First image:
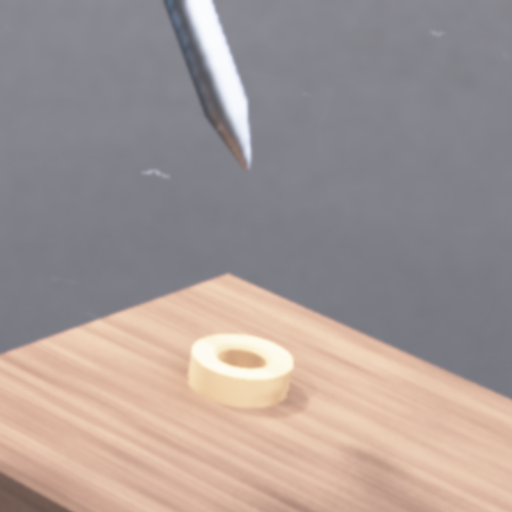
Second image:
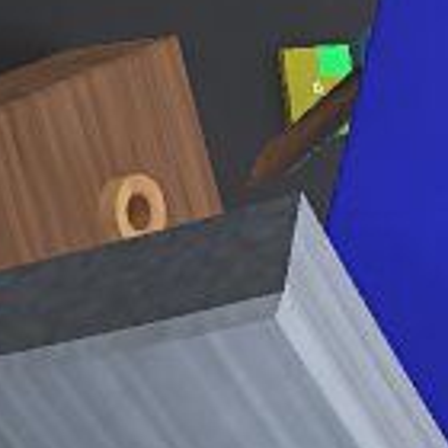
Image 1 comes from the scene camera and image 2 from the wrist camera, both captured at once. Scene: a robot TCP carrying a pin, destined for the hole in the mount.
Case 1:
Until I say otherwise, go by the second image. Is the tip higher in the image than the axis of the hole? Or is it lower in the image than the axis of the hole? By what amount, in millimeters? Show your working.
Tip at (248, 185), hole at (141, 212)
Gap along the axis ≈ 25.2 mm
Pushed straight in, it lands at (134, 191)
Its miss has a component of 20.8 px up in the image
Scale that way ≈ 5.67 px/mm
Offset = 20.8 / 5.67 = 3.7 mm
=> Higher, 3.7 mm
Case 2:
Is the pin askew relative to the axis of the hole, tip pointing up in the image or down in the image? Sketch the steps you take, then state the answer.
Tip at (248, 185)
30 mm back along its center line: (346, 100)
If it were straight, that would be at (405, 174)
The difference has a component of 76.0 px up in the image
At about 6.55 px/mm, that's 76.0 / 6.55 = 11.6 mm
Its rear end leans asin(11.6 / 30) = 23° that way, so its tip points down in the image
=> Down
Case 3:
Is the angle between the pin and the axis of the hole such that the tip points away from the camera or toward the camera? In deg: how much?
Away, 20 degrees
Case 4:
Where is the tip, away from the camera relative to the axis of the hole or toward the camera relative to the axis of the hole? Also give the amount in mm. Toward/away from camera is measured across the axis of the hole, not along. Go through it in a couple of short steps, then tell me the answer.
The second image: tip at (248, 185), hole at (141, 212)
The first image: tip at (248, 169), hole at (242, 356)
Let g be the gap along the axis, d the offset away from the second image's camera, and s the offset downward in the second image
s ≈ -3.7 mm
In the second image it looks 18.1 mm out along the axis: 0.76 g + 0.65 d + 0.01 s = 18.1
In the first image it looks -3.3 mm across the axis (right is positive): 0.8 d + 0.6 s = -3.3
Solving: g = 25.0 mm, d = -1.3 mm
=> Toward, 1.3 mm
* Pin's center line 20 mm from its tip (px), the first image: (195, 23)
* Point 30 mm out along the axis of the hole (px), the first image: (278, 143)
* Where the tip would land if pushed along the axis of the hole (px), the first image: (219, 345)
